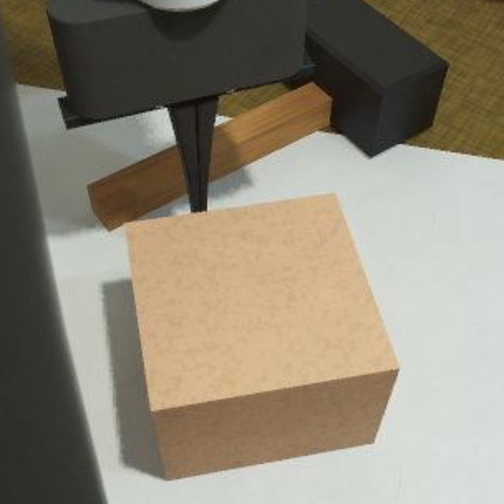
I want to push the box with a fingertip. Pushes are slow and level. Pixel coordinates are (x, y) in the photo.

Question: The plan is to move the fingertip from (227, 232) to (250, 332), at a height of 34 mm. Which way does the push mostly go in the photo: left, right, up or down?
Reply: down

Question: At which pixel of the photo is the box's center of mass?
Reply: (251, 335)

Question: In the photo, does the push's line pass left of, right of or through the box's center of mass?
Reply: Through it

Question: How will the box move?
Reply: It slides along with almost no turn.
